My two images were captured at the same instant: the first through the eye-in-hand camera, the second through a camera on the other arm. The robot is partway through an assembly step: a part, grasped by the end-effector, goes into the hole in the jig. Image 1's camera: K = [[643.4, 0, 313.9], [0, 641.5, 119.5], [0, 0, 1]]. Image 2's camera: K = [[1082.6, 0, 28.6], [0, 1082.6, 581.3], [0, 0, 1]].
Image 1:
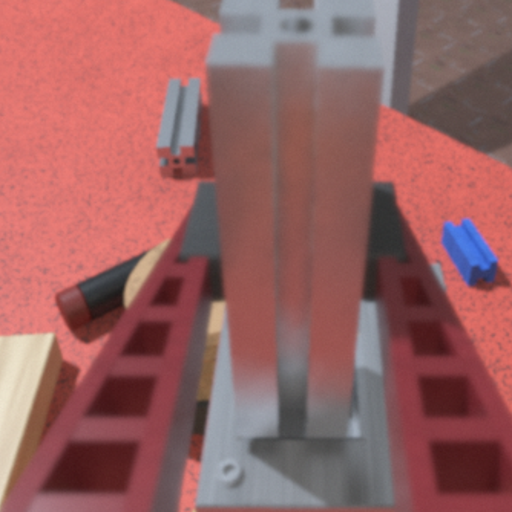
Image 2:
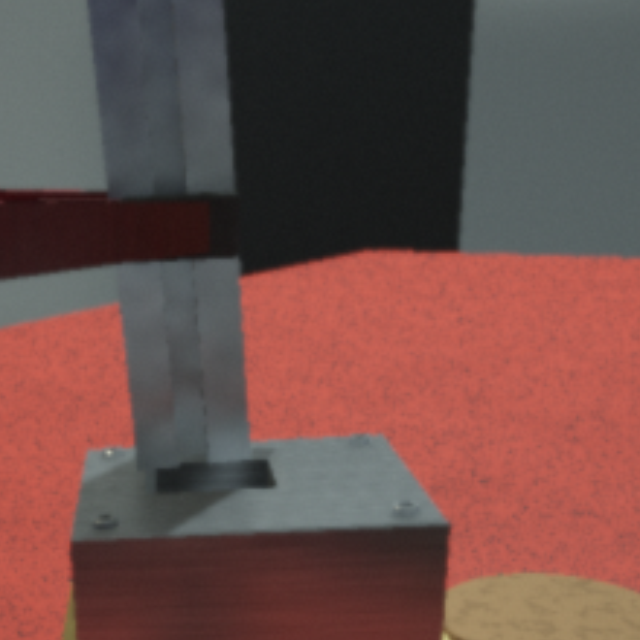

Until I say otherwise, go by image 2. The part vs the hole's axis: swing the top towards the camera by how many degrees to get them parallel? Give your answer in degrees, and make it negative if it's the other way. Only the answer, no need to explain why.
-1.1

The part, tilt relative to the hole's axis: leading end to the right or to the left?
Right

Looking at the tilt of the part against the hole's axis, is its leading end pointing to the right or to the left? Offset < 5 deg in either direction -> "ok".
ok

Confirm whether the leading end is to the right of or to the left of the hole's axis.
Left

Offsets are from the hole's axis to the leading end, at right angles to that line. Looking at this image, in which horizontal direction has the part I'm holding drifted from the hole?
To the left.

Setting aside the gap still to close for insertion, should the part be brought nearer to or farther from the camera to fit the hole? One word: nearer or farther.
nearer

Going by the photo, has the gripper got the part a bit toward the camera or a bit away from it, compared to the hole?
A bit away from the camera, 2 mm.

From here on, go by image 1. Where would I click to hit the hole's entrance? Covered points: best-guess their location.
[304, 381]

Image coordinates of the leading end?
[293, 387]

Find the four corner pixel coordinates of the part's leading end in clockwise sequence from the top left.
[246, 342], [343, 343], [347, 438], [237, 436]

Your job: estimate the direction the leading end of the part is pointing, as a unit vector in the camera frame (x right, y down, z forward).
[-0.02, 0.81, 0.58]

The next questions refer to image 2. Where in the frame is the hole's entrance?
[213, 469]

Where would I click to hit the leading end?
[192, 448]

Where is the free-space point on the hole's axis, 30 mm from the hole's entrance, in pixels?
[210, 303]

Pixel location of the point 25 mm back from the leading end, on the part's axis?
[180, 312]

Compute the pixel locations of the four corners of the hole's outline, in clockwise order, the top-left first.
[154, 456], [268, 450], [280, 484], [154, 490]

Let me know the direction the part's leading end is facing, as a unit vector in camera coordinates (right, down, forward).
[0.14, 0.91, 0.39]

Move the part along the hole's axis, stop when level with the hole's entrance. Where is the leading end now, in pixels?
[192, 467]

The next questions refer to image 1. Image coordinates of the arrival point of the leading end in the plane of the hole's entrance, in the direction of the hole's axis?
[293, 398]

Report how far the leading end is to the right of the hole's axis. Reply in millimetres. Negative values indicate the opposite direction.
-2
